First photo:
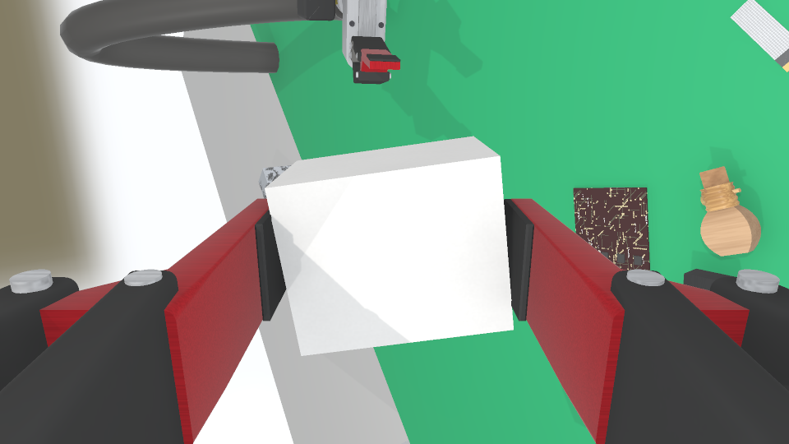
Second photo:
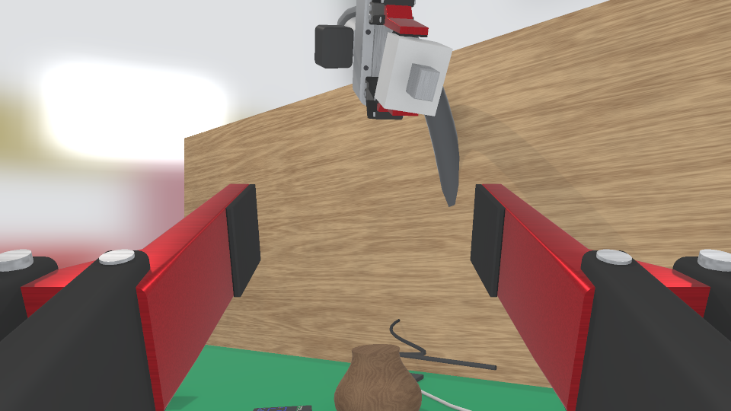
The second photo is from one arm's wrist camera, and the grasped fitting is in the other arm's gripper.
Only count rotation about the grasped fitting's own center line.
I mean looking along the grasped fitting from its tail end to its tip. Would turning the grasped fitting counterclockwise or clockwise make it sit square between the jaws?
Clockwise

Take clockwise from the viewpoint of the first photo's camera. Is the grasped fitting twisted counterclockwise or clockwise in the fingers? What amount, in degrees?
Counterclockwise, 8 degrees

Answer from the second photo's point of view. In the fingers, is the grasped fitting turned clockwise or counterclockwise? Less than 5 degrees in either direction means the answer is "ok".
Clockwise

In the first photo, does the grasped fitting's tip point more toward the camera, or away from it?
Away
